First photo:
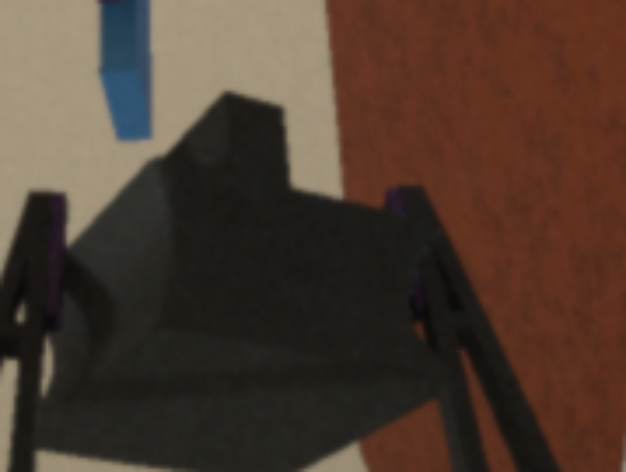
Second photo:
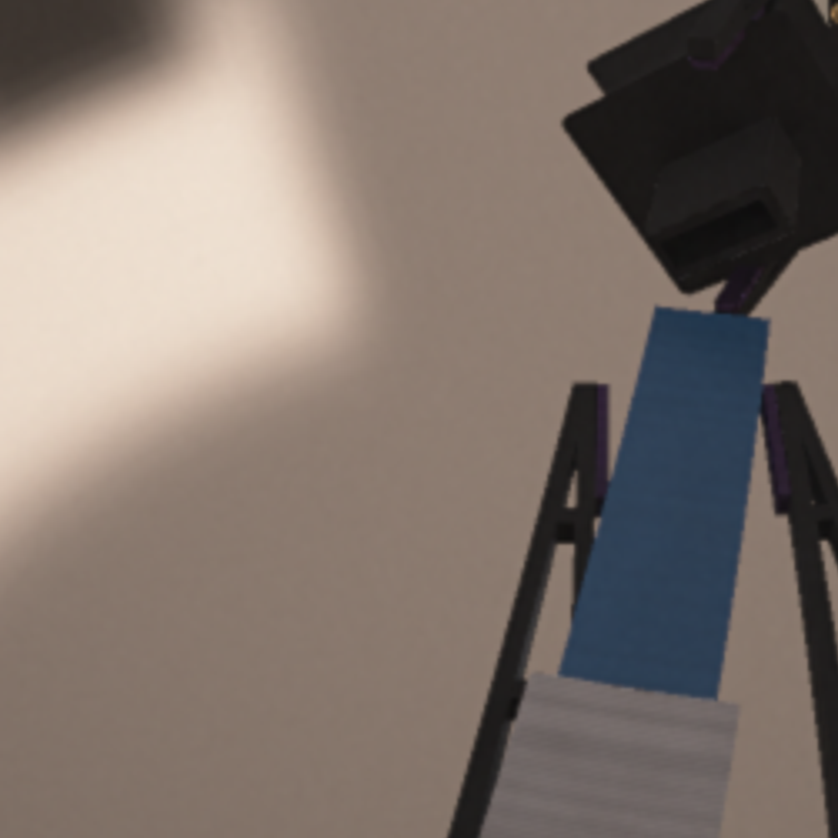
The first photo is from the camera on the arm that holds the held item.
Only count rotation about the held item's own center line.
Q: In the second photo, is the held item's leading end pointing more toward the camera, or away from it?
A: Toward
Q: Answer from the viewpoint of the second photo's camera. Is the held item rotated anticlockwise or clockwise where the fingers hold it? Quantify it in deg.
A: Anticlockwise, 26.1 deg
